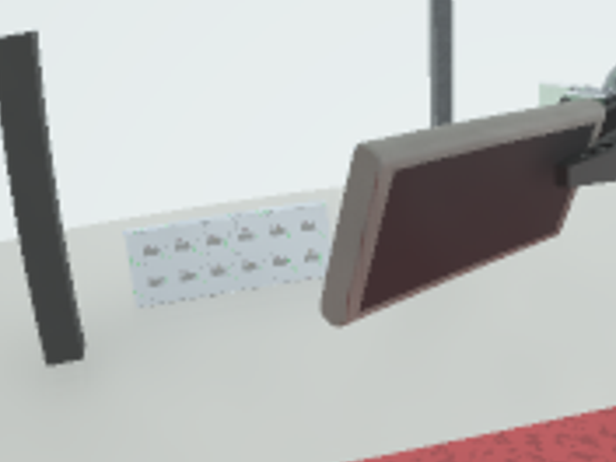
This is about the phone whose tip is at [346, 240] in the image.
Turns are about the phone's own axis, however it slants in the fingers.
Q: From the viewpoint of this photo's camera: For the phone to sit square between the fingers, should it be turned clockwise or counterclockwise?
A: counterclockwise

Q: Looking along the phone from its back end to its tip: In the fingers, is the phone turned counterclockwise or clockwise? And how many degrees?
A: 19.3° counterclockwise

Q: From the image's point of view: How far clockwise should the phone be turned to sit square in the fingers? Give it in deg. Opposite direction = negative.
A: -19.3
